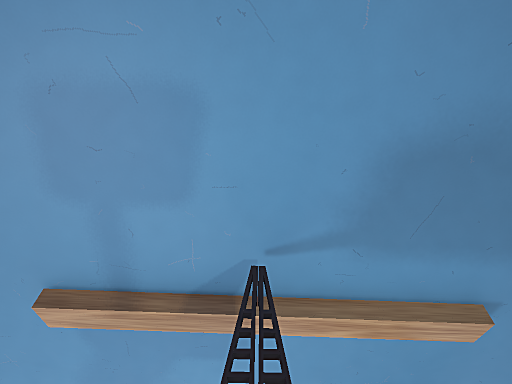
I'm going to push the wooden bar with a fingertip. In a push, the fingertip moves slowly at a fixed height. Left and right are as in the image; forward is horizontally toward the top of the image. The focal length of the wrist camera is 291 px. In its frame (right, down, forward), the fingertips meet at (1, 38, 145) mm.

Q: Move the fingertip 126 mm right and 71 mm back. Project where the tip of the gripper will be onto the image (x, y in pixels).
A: (451, 337)

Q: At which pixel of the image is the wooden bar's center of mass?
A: (263, 316)

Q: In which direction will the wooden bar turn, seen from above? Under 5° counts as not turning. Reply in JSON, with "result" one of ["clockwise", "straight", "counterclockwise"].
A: {"result": "clockwise"}
